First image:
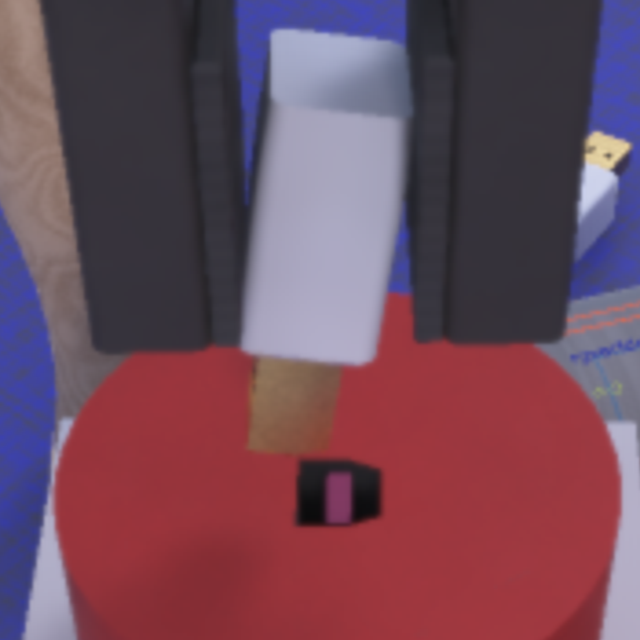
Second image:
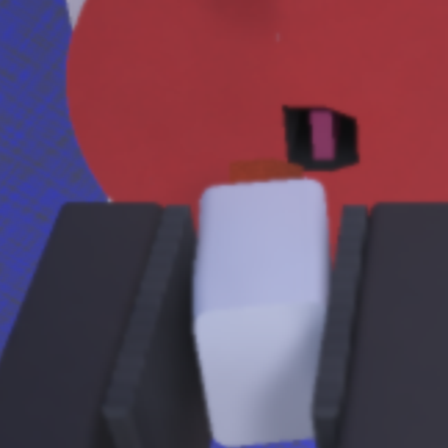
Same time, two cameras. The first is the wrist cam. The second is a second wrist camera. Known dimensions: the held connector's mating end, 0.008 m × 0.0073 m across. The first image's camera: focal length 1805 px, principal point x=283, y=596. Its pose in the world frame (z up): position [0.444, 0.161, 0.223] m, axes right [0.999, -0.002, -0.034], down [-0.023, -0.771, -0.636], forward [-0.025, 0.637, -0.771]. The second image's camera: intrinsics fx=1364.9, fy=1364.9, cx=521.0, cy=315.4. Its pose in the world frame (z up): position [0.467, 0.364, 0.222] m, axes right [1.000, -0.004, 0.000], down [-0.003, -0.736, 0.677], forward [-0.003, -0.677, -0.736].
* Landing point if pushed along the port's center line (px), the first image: x=290, y=496
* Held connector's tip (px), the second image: x=269, y=191
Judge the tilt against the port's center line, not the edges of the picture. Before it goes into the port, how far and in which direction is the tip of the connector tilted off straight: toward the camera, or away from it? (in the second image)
12° away from the camera
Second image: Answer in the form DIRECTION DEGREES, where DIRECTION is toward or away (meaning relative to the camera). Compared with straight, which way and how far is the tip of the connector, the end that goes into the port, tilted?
away 12
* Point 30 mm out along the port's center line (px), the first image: x=335, y=241
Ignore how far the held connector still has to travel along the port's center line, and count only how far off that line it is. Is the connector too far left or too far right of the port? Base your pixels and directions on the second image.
left
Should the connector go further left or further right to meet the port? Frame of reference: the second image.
right
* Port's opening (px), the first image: x=338, y=492
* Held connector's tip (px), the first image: x=287, y=430
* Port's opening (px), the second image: x=321, y=140
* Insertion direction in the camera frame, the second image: [0.00, -0.68, 0.74]
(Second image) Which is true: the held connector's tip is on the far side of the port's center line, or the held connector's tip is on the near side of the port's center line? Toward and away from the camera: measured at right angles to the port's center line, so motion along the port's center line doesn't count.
Far side
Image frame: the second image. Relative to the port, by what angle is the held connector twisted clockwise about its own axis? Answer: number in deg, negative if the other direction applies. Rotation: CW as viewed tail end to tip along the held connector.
-2
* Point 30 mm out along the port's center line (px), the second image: x=287, y=325
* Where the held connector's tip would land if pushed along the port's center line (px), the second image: x=280, y=143
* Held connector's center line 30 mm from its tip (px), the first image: x=333, y=123
